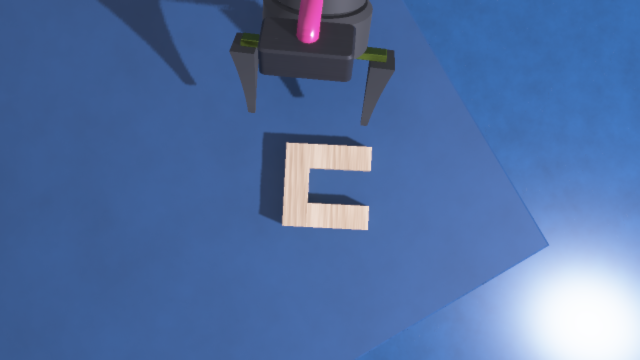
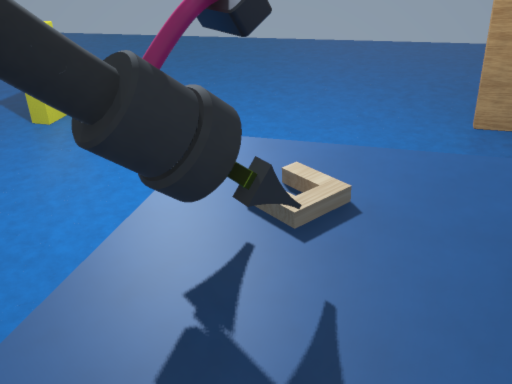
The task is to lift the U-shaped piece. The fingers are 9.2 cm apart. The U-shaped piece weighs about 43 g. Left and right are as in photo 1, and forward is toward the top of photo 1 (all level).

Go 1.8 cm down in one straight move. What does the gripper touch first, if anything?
Nothing
